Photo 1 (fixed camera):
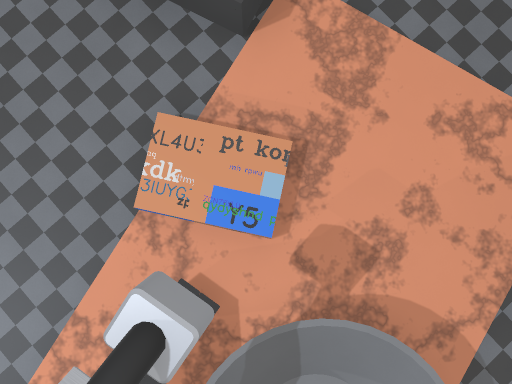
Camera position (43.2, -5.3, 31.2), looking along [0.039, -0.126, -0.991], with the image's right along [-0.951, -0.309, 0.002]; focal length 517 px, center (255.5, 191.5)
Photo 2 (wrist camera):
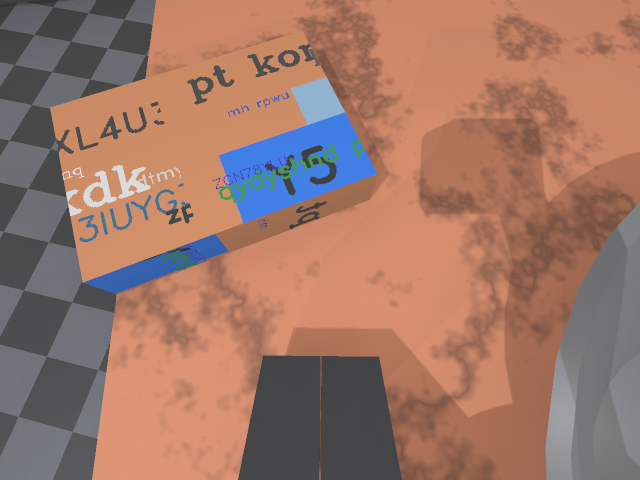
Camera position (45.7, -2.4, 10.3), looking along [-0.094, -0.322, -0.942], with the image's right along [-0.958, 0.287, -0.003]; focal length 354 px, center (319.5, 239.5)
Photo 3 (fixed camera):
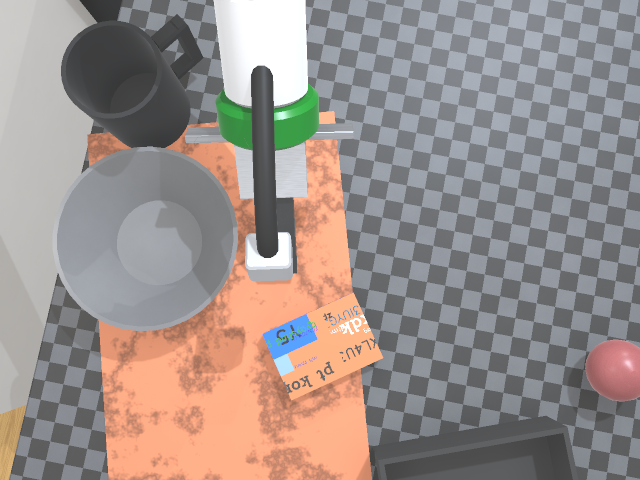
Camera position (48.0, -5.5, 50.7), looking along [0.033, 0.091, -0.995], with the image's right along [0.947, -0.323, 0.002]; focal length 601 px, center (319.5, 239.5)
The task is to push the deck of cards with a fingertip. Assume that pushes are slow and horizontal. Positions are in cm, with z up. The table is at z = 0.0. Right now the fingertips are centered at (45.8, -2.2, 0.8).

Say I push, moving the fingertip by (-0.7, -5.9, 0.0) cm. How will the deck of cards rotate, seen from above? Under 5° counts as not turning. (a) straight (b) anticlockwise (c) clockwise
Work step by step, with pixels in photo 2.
The push goes from (320, 377) to (287, 172).
In photo 2, it goes mostly up.
The center of mass is at (215, 155).
The push's line passes right of the center of mass.
Pushing up, right of the center of mass, turns it counterclockwise.
Answer: b
